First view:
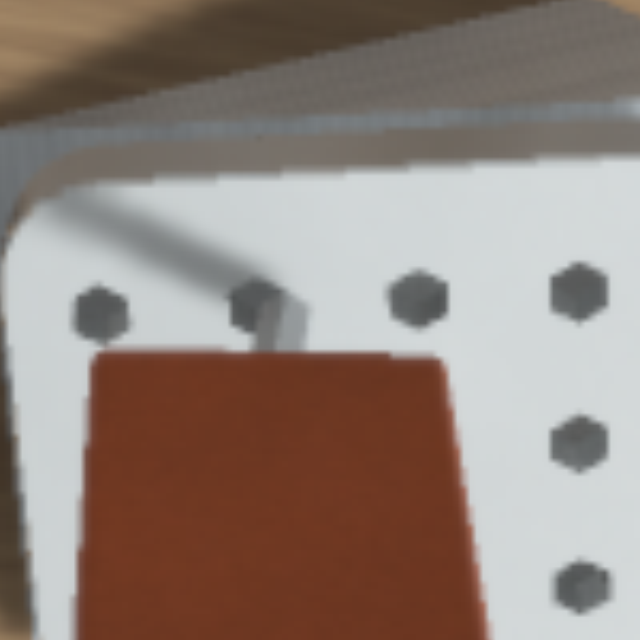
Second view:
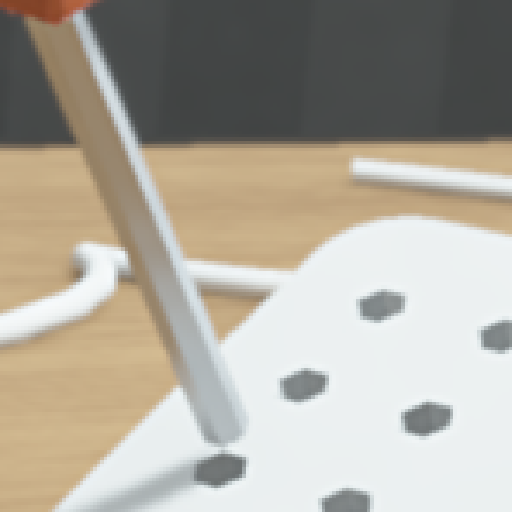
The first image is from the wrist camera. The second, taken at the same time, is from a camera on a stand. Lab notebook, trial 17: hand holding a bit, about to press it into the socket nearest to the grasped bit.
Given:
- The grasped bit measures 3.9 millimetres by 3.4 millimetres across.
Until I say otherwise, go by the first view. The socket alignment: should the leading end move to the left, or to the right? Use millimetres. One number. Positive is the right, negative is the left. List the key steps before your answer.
Leading end at [285, 316], socket at [258, 307]
Gap along the axis ≈ 2.1 mm
Pushed straight in, it lands at [286, 304]
Its miss has a component of 27.5 px to the right
Scale that way ≈ 14.2 px/mm
Offset = 27.5 / 14.2 = 1.9 mm
Final answer: -1.9

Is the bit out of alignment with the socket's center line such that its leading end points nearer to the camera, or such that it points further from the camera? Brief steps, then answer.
If it were straight, the bit would be seen about 24° from end-on
It's seen about 19° from end-on
Its tail end leans 24 - 19 = 5° nearer to the camera, so its leading end points further from the camera
Final answer: Further

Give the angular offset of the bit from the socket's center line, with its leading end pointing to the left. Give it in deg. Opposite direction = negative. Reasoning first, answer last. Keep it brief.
Leading end at [285, 316]
10 mm back along its center line: [276, 365]
If it were straight, that would be at [284, 378]
The difference has a component of 9.0 px to the left
At about 15.04 px/mm, that's 9.0 / 15.04 = 0.6 mm
Its tail end leans asin(0.6 / 10) = 3° that way, so its leading end points to the right
Final answer: -3

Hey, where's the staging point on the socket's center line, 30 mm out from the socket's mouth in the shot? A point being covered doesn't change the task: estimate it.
[249, 507]

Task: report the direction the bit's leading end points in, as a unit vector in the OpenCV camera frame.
[0.09, -0.37, 0.93]

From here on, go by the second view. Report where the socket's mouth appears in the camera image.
[220, 469]

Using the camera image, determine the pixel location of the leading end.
[227, 433]

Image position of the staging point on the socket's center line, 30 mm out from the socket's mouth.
[132, 151]

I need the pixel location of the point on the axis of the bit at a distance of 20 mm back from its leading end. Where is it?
[142, 229]

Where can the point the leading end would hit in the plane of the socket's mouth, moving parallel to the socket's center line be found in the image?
[233, 454]

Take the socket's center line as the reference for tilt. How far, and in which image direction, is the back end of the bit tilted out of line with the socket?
6° to the left

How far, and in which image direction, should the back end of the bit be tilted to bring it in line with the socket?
6° to the right
